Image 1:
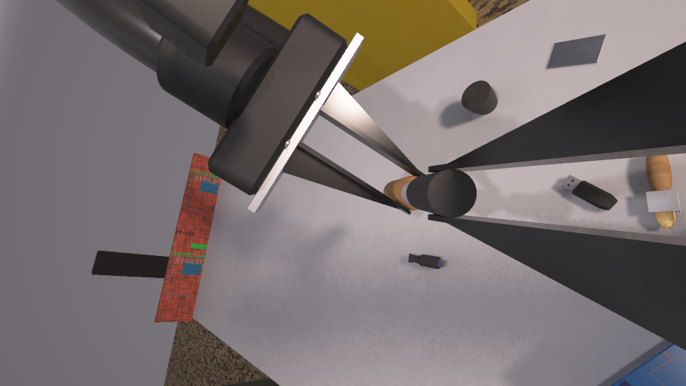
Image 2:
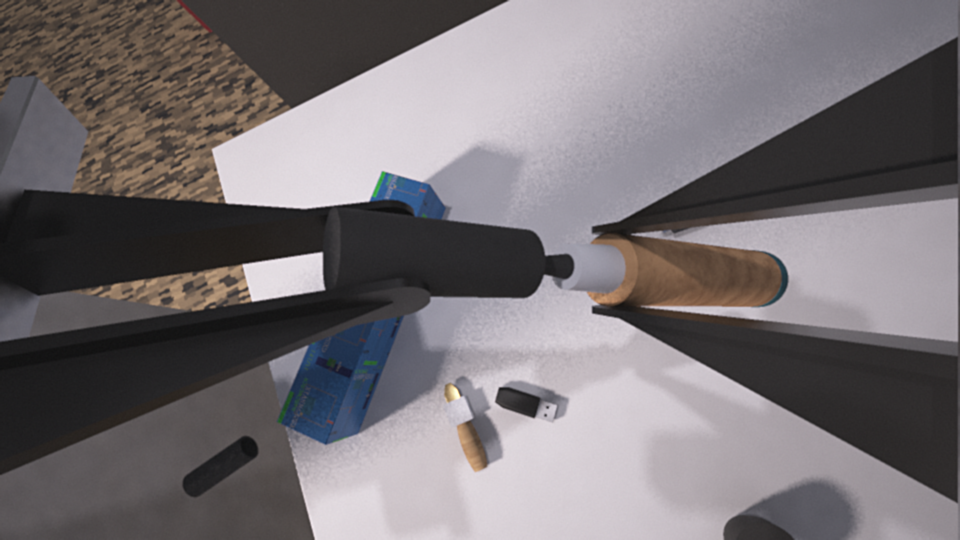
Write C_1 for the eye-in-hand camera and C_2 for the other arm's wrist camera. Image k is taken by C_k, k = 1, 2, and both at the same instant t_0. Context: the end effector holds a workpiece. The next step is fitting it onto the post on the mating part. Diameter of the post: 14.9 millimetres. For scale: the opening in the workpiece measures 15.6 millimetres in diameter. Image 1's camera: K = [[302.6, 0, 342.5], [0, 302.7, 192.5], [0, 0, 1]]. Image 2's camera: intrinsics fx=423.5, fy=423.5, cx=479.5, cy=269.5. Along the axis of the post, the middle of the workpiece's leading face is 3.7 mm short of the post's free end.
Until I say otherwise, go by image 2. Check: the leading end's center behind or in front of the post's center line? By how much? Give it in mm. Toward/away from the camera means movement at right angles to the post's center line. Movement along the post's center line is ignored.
0 mm
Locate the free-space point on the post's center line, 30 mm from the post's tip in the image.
[434, 257]
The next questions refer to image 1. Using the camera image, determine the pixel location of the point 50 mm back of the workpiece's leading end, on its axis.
[451, 193]
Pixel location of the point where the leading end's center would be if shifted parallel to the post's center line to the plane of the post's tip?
[421, 193]
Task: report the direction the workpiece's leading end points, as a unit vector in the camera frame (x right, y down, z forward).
[0.05, 0.00, 1.00]
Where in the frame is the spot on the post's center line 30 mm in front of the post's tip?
[435, 193]
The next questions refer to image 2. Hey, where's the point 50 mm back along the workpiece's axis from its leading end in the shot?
[331, 251]
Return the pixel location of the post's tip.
[535, 264]
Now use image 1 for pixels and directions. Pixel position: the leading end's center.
[423, 193]
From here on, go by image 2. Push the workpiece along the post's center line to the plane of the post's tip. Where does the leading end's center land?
[535, 264]
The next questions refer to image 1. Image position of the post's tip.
[421, 193]
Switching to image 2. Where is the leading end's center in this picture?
[524, 263]
